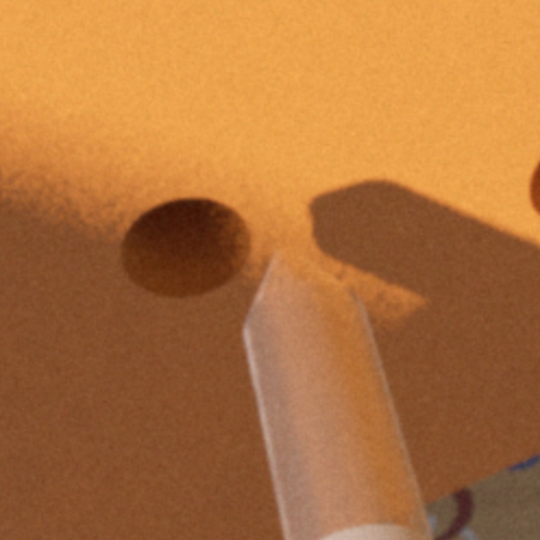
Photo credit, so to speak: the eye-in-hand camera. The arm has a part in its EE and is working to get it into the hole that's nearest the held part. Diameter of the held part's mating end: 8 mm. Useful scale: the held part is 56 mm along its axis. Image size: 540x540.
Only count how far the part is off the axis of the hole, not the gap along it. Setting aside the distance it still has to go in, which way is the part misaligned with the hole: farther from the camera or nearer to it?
Nearer

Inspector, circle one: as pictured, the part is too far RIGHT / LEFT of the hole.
Right
